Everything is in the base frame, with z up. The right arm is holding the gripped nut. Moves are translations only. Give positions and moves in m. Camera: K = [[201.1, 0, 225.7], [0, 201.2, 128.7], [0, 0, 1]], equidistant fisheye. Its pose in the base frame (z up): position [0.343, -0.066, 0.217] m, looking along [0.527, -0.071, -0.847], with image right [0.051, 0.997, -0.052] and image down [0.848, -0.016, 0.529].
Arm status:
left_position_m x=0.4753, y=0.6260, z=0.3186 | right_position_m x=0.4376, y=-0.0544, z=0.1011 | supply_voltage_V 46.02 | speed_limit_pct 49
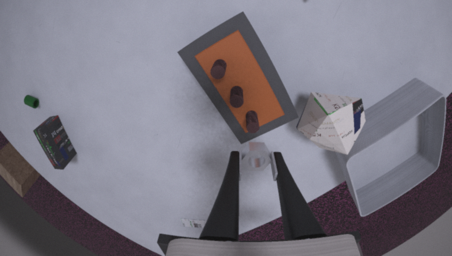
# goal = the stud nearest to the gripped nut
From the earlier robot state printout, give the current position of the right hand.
x=0.4376, y=-0.0544, z=0.1011
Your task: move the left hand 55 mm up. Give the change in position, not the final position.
x=0.0000, y=0.0000, z=0.0550
